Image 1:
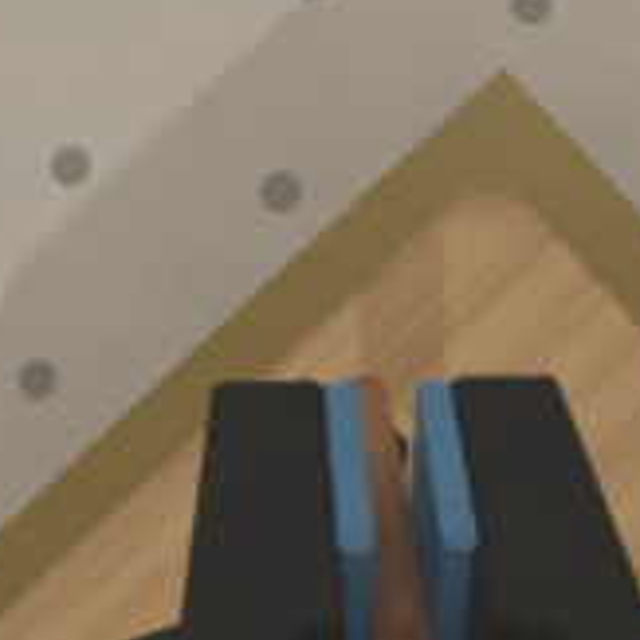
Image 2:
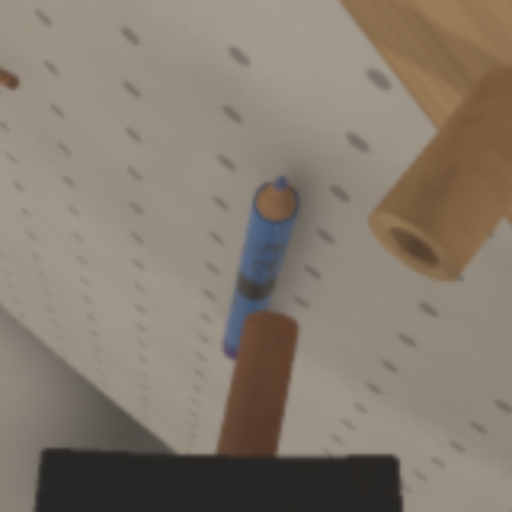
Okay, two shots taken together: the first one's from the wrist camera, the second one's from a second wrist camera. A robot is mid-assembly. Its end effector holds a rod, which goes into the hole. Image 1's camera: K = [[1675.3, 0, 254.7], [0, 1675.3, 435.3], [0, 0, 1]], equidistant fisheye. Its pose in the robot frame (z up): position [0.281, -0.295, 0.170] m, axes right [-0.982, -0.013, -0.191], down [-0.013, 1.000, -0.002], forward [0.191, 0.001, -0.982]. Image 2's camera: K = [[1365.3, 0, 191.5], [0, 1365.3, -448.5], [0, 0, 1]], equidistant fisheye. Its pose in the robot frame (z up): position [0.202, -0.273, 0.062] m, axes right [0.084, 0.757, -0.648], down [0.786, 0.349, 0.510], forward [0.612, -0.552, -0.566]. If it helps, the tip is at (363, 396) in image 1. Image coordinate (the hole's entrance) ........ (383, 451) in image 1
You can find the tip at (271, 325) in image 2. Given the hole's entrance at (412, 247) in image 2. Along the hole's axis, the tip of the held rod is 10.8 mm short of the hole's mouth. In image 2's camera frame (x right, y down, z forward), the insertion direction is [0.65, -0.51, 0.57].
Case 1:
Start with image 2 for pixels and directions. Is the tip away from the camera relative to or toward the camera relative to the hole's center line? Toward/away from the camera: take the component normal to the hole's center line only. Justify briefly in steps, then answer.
Tip at (271, 325), hole at (412, 247)
Gap along the axis ≈ 10.8 mm
Pushed straight in, it lands at (363, 218)
Its miss has a component of 6.5 px away from the camera
Scale that way ≈ 4.52 px/mm
Offset = 6.5 / 4.52 = 1.4 mm
Answer: away

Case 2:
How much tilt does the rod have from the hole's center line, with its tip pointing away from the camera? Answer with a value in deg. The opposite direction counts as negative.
19

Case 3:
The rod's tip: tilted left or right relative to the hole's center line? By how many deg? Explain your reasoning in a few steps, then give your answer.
Tip at (271, 325)
10 mm back along its center line: (248, 444)
If it were straight, that would be at (180, 425)
The difference has a component of 62.9 px right
At about 14.33 px/mm, that's 62.9 / 14.33 = 4.4 mm
Its tail end leans asin(4.4 / 10) = 26° that way, so its tip points left
Answer: 26° left

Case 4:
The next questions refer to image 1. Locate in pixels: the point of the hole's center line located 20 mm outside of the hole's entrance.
(352, 454)

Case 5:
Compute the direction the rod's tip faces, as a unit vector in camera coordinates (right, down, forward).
[-0.02, -0.50, 0.87]

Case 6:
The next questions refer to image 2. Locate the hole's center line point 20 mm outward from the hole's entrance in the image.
(237, 452)

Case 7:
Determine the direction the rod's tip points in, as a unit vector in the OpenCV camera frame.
[0.19, -0.45, 0.87]

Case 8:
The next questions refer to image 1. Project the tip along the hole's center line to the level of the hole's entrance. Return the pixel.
(379, 400)

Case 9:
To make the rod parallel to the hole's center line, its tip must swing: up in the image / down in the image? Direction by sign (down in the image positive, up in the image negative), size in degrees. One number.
30
